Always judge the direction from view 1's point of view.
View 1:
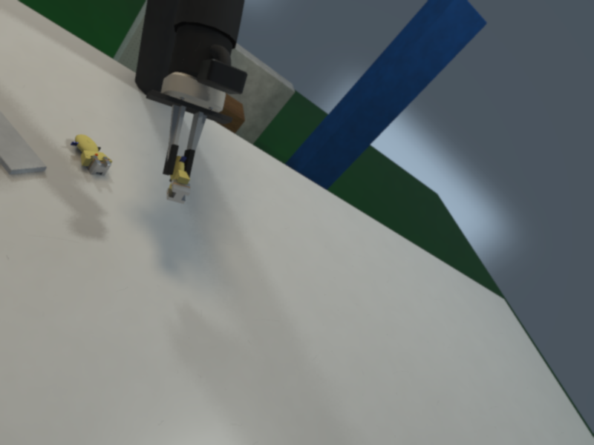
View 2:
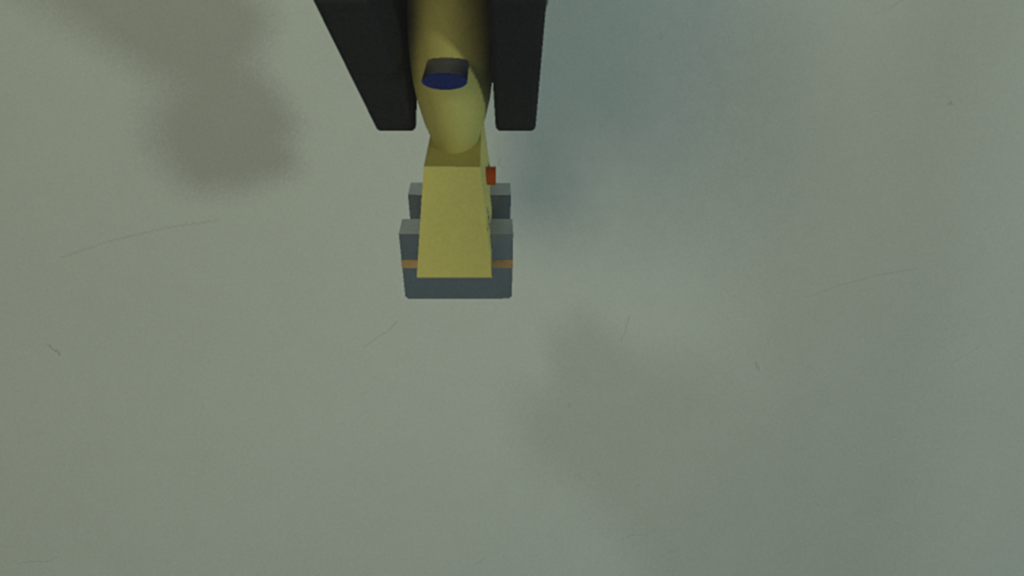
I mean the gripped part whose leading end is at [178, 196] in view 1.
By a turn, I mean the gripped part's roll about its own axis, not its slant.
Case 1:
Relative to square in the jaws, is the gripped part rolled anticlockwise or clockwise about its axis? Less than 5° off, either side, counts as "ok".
ok
